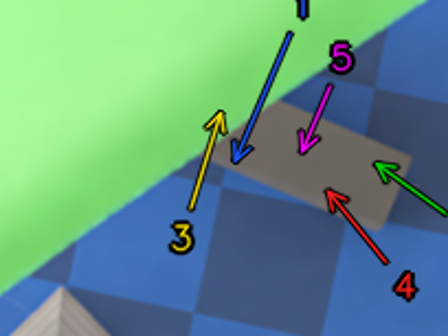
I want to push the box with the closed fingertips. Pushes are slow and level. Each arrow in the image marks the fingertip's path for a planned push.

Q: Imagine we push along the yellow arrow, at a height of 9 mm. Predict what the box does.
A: It slides, and turns clockwise by about 30° (seen from above).
